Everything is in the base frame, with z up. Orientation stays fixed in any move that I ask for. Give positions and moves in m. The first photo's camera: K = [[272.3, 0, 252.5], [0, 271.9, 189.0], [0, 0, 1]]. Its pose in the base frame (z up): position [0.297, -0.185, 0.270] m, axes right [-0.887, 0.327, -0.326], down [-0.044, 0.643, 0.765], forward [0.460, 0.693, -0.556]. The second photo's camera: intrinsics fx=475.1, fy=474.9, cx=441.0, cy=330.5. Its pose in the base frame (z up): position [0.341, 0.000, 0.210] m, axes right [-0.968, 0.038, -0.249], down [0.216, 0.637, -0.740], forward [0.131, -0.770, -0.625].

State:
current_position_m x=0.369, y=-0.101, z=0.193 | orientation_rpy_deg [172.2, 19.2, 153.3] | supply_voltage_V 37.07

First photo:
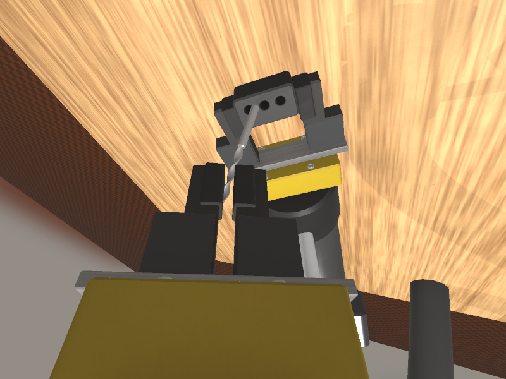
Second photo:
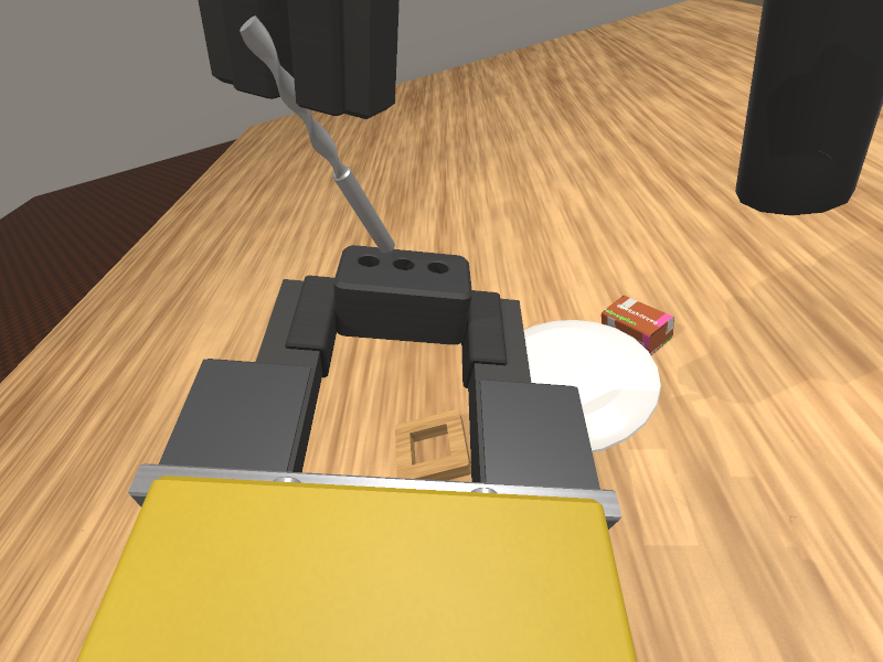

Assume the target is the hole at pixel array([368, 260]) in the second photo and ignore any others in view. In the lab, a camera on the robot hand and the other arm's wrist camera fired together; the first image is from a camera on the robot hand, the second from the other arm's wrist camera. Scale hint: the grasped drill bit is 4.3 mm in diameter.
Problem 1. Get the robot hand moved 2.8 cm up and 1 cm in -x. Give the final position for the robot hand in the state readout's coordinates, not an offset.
x=0.359, y=-0.101, z=0.221
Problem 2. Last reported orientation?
[172.2, 19.2, 153.3]
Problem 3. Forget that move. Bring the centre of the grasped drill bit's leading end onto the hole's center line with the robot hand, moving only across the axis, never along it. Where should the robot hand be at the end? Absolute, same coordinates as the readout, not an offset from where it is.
x=0.373, y=-0.098, z=0.195
